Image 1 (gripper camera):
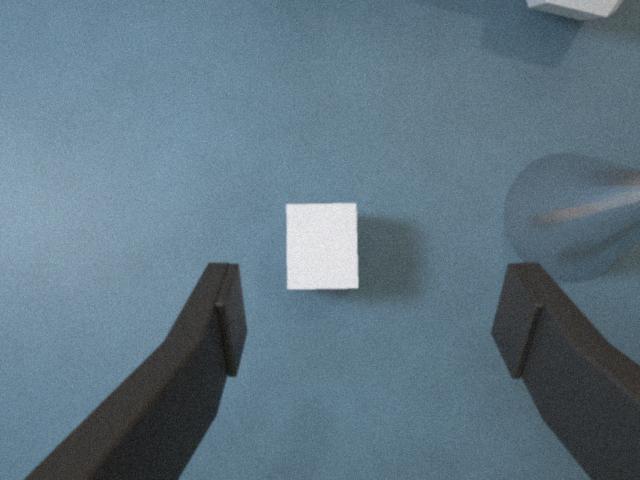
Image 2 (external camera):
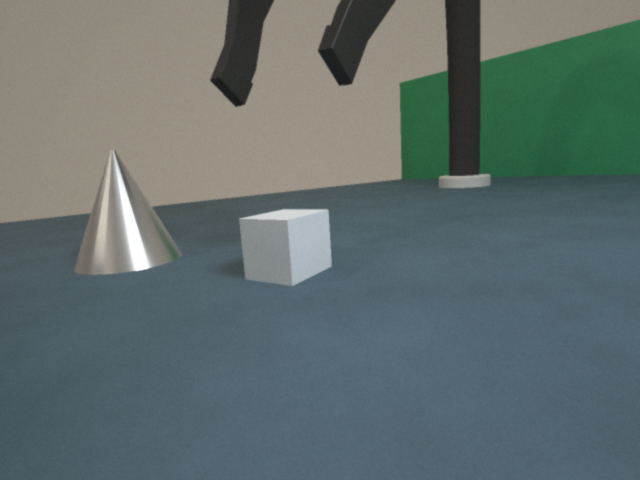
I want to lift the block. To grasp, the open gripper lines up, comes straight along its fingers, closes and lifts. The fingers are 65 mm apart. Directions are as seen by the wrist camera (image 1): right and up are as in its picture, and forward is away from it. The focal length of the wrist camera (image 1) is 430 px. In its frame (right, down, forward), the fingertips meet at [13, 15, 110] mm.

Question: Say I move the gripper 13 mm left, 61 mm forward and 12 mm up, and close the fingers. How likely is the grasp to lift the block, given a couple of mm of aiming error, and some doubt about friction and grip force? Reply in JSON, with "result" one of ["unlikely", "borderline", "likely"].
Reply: {"result": "unlikely"}

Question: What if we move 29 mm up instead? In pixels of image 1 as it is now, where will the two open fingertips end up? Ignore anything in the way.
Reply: [243, 185] and [498, 184]

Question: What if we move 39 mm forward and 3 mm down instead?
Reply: [263, 291] and [451, 291]

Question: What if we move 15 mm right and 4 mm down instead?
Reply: [300, 313] and [555, 314]

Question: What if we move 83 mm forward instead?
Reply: [276, 273] and [421, 274]
